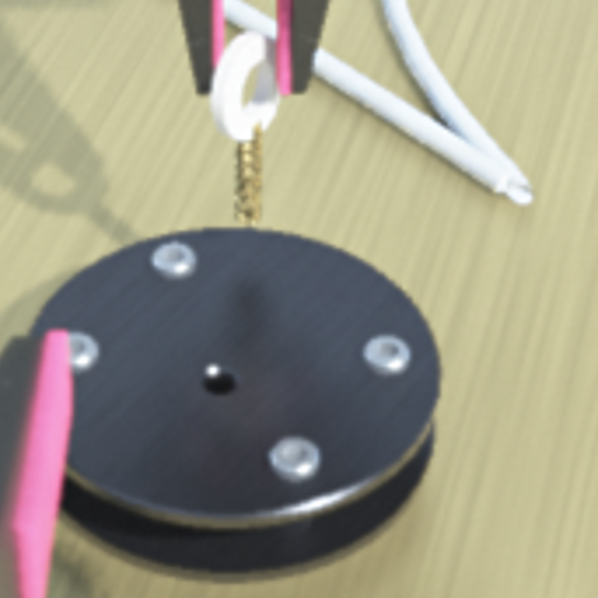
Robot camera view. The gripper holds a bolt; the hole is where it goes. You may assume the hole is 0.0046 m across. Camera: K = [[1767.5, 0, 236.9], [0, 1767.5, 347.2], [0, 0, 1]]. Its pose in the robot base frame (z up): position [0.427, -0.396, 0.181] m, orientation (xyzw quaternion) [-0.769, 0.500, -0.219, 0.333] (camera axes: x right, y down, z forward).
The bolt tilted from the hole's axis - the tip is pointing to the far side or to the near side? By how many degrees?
11° to the near side

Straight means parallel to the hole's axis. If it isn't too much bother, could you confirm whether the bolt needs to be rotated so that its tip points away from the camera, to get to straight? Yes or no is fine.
Yes

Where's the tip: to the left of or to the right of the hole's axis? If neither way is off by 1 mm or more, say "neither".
right

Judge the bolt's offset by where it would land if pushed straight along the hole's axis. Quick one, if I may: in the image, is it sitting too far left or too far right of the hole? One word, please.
right

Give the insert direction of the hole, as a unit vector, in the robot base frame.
[0.00, 0.00, -1.00]

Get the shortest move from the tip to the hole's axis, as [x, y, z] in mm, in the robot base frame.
[-26.0, -7.3, 0.0]

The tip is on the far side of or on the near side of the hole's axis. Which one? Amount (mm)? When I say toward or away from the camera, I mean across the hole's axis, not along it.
26.7 mm to the far side

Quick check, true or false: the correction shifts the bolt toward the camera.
True

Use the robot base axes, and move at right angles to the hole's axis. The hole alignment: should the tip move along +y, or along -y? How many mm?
7.3 mm -y

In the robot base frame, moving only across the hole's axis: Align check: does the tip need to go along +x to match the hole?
no

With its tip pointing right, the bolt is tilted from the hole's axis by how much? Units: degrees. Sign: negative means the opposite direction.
0

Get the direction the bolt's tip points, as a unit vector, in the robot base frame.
[-0.17, -0.07, -0.98]

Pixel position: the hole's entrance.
(219, 381)

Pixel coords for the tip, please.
(247, 219)

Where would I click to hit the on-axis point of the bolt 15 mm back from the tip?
(248, 124)

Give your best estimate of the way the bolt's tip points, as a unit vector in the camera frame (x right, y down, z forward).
[0.00, 0.84, 0.54]

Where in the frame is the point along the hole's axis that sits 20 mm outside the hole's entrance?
(219, 269)

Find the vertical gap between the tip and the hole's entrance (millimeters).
6.8

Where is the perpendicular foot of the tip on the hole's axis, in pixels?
(219, 344)

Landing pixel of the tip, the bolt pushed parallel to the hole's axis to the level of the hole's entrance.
(247, 255)
